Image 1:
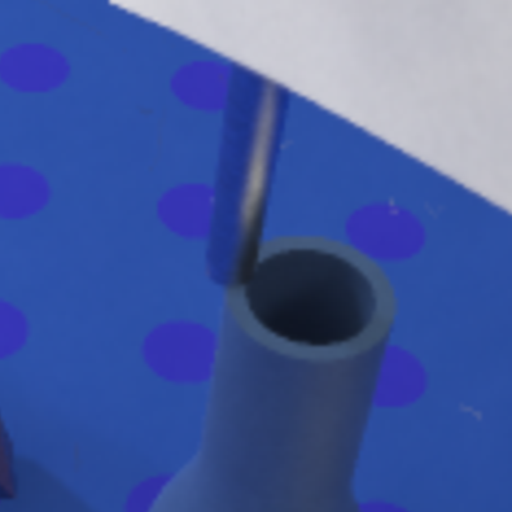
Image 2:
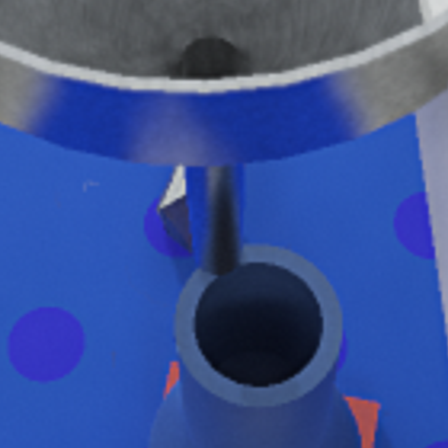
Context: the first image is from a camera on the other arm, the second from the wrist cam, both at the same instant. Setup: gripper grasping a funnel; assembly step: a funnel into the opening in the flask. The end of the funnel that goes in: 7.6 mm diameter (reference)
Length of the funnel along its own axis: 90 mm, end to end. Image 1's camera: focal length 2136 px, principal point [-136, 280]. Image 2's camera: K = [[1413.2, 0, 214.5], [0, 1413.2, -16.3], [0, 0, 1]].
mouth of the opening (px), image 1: [310, 296]
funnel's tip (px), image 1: [229, 269]
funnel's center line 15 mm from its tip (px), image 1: [243, 183]
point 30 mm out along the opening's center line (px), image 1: [348, 116]
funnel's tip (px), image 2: [217, 252]
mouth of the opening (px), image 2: [258, 323]
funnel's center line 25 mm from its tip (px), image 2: [214, 160]
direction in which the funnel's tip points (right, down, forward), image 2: [0.02, 0.56, 0.83]
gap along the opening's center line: 0 mm
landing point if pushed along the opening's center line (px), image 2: [217, 252]
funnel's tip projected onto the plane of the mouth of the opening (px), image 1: [229, 269]

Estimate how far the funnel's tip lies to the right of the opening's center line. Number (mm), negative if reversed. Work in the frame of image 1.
-10

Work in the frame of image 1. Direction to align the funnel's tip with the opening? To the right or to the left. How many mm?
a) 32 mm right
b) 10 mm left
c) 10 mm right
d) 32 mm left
c

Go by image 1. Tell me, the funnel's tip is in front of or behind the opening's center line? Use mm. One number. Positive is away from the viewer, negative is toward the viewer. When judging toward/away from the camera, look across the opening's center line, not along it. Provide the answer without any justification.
2

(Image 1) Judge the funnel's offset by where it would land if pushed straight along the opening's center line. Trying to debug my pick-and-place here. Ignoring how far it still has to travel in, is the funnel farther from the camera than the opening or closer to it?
Farther

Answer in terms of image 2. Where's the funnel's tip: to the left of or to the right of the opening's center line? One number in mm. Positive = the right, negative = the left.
-5
